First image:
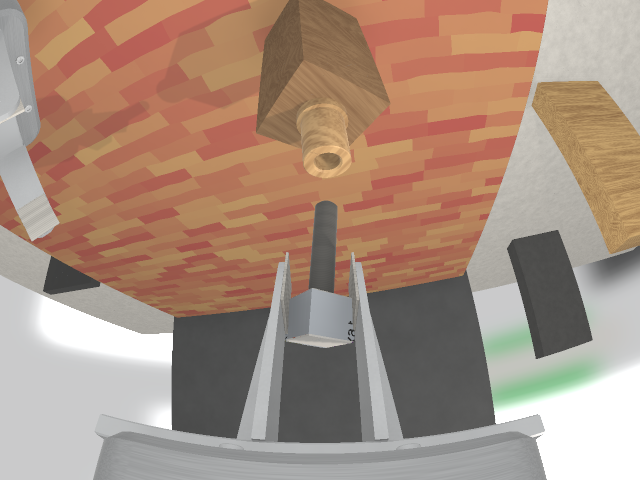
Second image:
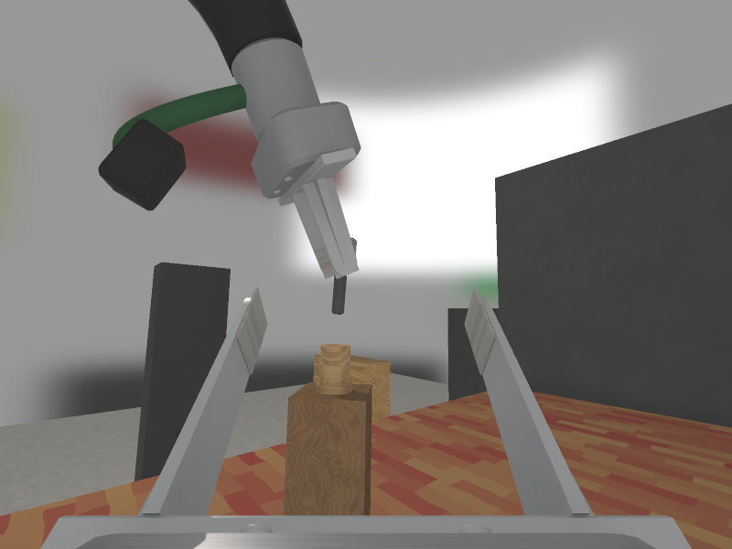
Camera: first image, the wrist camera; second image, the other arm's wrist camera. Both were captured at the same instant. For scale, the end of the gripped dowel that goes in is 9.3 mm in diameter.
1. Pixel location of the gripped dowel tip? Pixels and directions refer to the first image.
(326, 205)

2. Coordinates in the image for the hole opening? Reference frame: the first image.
(327, 163)

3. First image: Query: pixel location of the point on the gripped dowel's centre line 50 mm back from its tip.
(318, 325)

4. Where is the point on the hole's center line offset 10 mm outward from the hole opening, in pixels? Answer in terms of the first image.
(329, 180)

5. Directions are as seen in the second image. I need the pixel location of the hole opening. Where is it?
(335, 345)

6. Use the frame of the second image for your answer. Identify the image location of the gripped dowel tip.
(337, 313)

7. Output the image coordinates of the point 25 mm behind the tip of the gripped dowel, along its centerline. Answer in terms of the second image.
(340, 280)

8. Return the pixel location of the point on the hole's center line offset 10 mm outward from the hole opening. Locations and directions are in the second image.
(335, 331)

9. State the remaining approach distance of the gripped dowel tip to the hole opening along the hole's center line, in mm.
23 mm

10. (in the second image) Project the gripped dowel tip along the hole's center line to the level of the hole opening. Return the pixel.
(336, 345)

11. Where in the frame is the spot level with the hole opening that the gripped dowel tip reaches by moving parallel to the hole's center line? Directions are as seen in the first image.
(322, 163)

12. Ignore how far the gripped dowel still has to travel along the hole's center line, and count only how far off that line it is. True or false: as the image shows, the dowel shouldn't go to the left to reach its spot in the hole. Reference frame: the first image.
True

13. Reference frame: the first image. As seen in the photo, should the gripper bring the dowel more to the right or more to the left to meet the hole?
It should bring it more to the right.

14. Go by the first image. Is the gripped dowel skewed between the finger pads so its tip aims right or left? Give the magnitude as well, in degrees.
right, 3.5 degrees

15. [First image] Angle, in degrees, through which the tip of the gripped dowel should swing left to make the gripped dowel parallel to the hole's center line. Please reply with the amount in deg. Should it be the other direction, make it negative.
7.9

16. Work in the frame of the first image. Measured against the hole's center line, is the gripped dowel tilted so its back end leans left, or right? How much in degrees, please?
left, 7.9 degrees

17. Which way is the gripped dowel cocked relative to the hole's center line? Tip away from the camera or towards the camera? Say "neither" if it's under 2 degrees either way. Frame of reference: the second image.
away

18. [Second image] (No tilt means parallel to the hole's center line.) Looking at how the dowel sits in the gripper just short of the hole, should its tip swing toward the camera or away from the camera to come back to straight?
Its tip should swing 7.3° toward the camera.
